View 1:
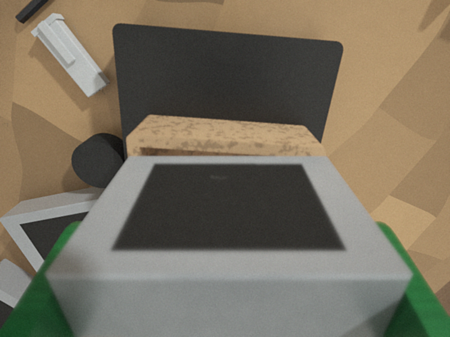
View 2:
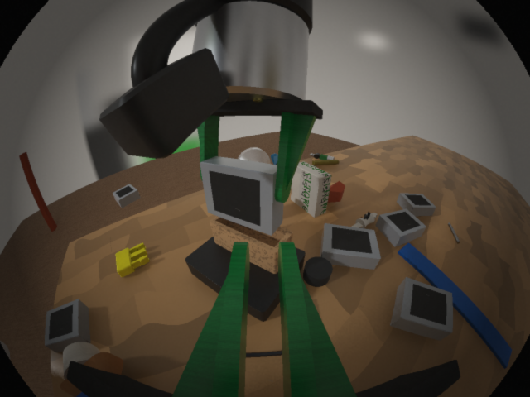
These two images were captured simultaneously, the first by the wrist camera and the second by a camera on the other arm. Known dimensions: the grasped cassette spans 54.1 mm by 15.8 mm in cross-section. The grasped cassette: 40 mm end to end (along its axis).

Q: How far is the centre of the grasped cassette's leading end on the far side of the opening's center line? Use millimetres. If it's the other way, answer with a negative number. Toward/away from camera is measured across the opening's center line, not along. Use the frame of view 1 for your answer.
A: -5
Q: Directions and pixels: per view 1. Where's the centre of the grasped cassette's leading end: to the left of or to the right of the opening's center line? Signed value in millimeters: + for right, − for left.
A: 1
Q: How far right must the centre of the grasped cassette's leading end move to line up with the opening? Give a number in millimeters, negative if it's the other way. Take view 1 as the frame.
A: -1
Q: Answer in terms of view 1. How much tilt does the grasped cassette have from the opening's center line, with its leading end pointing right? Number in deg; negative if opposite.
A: 0
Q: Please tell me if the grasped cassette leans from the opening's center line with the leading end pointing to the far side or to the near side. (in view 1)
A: Near side
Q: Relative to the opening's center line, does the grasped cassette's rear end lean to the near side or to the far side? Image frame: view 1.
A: Far side
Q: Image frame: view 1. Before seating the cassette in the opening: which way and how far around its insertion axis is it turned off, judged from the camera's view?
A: counterclockwise 4°
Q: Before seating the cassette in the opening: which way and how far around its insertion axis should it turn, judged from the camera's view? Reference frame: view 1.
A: clockwise 4°
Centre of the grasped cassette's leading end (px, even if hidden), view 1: [227, 179]
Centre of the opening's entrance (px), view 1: [225, 176]
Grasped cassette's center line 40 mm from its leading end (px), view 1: [228, 309]
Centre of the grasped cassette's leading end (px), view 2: [242, 218]
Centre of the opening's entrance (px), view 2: [248, 226]
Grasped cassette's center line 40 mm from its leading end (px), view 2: [239, 163]
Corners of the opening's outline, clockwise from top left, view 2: [215, 220], [229, 210], [286, 232], [274, 247]
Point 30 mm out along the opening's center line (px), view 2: [245, 191]
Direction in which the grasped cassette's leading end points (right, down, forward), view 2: [0.01, 0.86, 0.50]
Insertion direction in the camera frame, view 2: [0.04, 0.84, 0.54]
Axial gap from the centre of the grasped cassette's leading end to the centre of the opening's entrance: 11 mm
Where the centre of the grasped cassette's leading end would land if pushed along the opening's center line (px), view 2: [244, 229]
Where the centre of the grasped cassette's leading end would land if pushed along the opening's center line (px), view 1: [227, 164]
